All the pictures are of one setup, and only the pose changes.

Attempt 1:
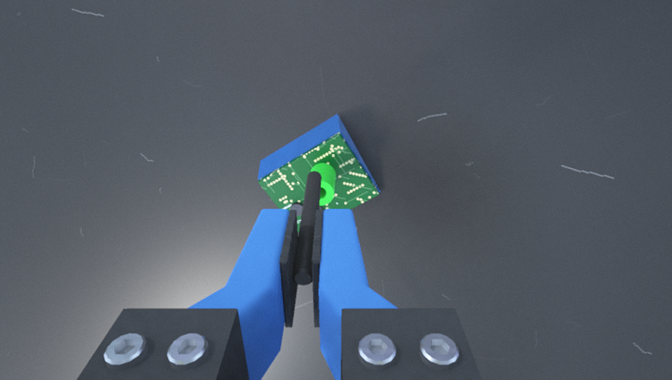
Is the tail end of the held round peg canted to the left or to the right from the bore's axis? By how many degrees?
3 degrees right

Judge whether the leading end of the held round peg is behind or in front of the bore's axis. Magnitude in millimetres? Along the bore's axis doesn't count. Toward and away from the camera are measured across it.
11.0 mm in front

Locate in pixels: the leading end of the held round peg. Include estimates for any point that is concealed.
(314, 176)

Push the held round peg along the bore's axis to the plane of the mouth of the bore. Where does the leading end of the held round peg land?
(317, 164)

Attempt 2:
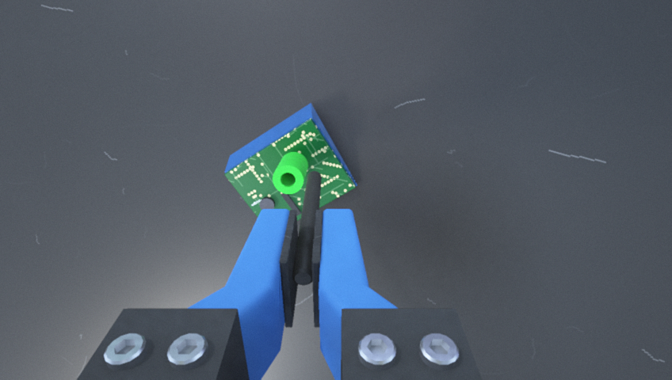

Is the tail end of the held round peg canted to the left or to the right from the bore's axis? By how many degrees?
4 degrees right

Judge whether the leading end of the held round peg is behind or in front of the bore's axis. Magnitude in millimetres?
4.6 mm in front

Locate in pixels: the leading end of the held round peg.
(314, 176)

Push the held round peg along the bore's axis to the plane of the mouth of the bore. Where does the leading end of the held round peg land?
(314, 175)

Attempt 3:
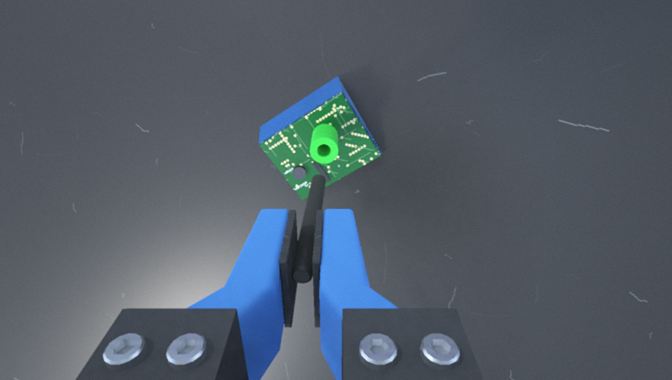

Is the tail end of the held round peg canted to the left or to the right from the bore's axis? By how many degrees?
2 degrees left

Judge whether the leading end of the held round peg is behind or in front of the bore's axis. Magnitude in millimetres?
3.4 mm behind

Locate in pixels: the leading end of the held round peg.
(318, 180)

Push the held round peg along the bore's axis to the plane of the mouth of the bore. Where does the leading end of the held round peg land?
(320, 159)

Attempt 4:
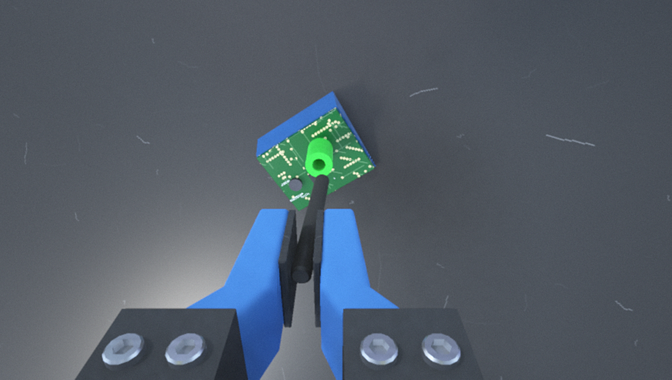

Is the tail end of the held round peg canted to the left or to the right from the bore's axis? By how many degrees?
4 degrees left

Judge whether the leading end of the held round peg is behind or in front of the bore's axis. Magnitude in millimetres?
3.4 mm in front

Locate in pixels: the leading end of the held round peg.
(322, 179)

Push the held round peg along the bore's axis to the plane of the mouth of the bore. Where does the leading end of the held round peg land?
(323, 156)

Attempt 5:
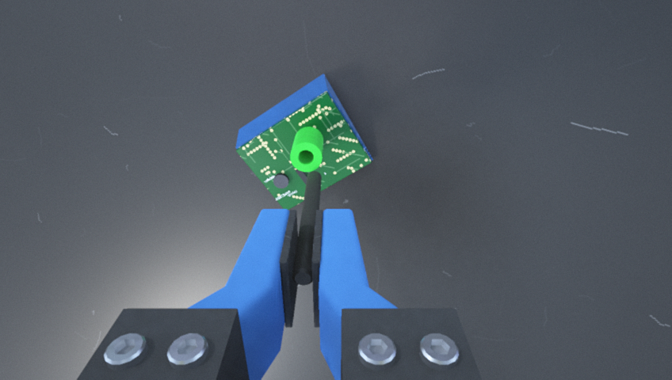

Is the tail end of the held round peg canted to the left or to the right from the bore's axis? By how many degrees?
0 degrees

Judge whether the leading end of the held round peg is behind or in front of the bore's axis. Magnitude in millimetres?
5.7 mm behind

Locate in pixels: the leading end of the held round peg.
(314, 176)

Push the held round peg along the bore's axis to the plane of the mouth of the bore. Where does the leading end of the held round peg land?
(314, 175)

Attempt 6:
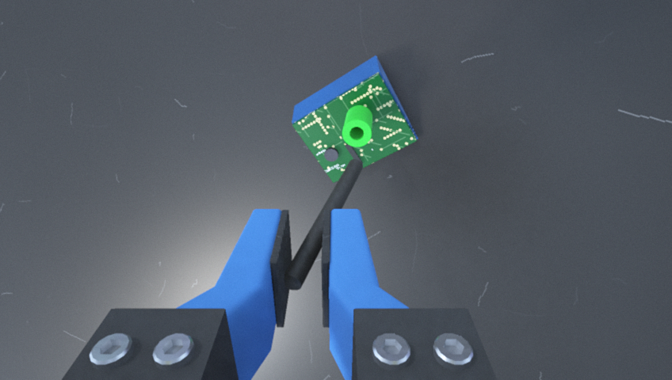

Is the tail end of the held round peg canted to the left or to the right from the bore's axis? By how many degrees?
12 degrees left

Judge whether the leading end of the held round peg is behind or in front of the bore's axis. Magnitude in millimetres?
2.4 mm behind

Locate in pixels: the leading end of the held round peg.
(356, 164)

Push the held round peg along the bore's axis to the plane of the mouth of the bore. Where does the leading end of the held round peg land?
(359, 140)

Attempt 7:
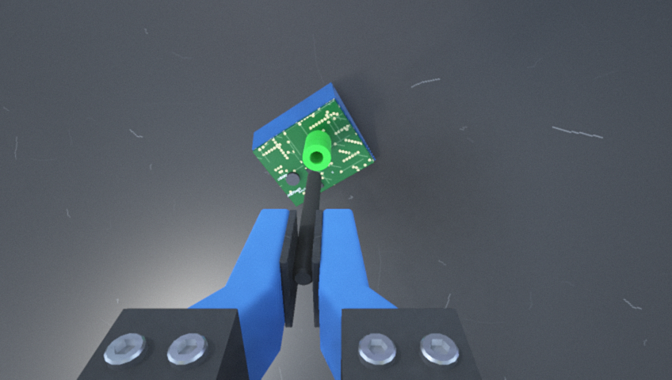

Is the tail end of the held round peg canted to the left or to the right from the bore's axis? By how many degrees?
0 degrees

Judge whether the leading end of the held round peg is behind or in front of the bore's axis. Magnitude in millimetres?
0.0 mm

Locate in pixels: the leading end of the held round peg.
(314, 176)

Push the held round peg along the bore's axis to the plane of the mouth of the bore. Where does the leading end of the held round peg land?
(316, 157)

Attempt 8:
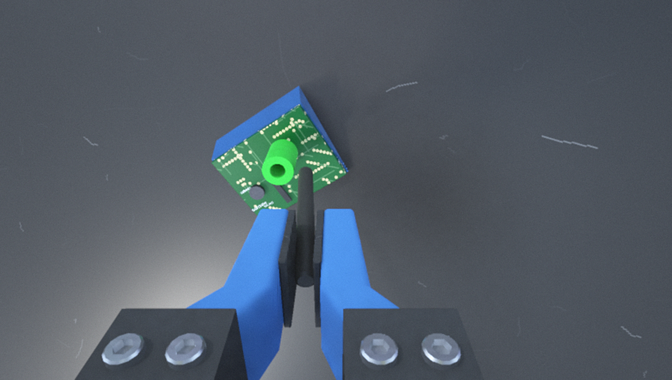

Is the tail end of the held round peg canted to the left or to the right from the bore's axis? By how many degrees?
5 degrees right

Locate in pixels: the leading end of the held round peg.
(305, 172)

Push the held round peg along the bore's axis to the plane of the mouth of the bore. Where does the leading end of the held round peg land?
(305, 171)
